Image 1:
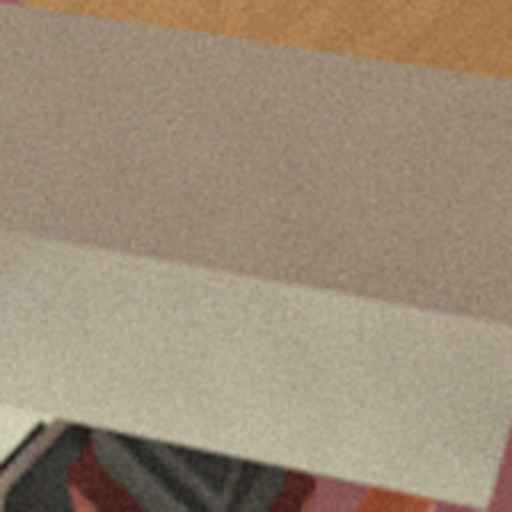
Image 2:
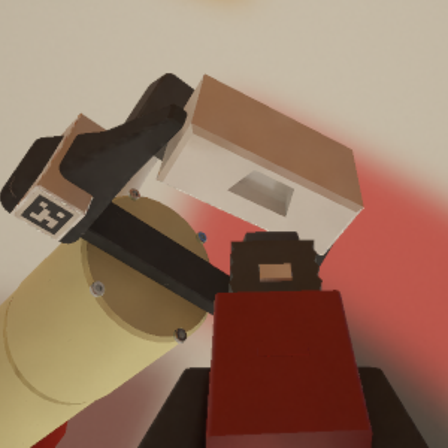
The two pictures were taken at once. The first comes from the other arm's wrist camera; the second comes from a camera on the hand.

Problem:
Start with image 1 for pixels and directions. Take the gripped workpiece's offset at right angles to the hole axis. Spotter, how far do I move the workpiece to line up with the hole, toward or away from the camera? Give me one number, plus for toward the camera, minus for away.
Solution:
+1.0 mm

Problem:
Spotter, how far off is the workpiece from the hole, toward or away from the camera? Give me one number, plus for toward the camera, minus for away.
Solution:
-1.0 mm

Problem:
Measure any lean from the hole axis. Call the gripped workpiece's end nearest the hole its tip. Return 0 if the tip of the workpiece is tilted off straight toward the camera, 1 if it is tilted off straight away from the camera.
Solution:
0

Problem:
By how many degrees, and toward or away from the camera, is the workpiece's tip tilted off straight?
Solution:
7 degrees, toward the camera.

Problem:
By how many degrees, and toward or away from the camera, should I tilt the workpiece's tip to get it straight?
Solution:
7 degrees, away from the camera.

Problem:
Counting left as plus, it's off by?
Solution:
1.9 mm

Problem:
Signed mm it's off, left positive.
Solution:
1.9 mm
